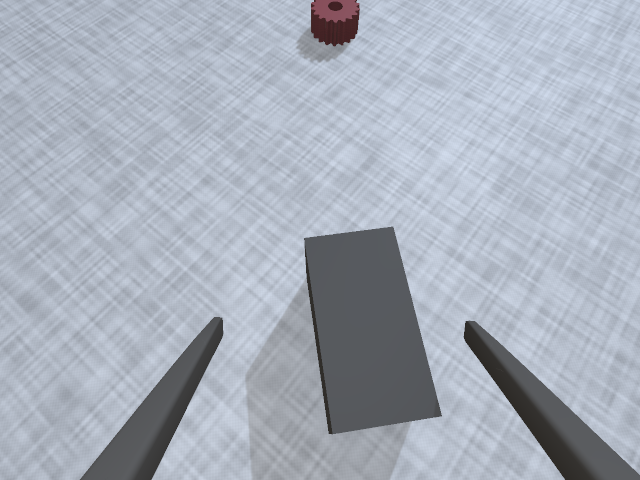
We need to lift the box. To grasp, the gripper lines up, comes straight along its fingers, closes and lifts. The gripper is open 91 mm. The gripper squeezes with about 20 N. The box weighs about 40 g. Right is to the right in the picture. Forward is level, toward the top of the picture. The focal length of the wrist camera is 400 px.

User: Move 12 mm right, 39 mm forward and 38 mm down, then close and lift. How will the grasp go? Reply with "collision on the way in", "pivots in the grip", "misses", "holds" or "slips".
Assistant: holds

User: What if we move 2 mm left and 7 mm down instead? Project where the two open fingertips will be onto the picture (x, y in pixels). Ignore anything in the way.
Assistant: [220, 331] and [452, 334]

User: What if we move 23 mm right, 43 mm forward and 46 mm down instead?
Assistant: [293, 265] and [465, 267]

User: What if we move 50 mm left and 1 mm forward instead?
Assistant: [91, 323] and [332, 327]

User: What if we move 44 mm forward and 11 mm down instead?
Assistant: [238, 235] and [440, 238]

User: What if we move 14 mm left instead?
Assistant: [184, 325] and [426, 329]

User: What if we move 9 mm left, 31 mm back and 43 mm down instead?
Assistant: [216, 418] and [423, 421]
